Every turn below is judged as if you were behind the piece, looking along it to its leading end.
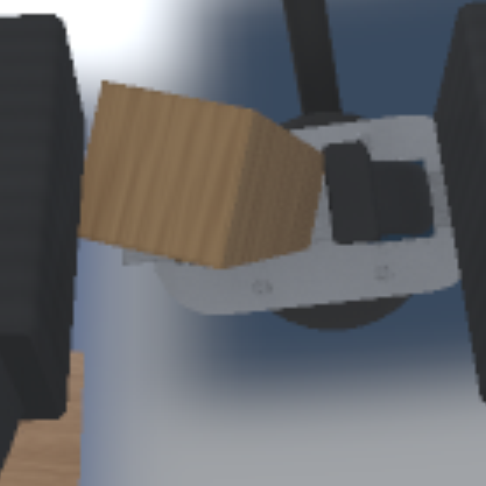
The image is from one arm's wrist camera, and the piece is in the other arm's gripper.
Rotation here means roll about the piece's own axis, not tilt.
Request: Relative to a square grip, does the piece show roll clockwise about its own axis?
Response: no
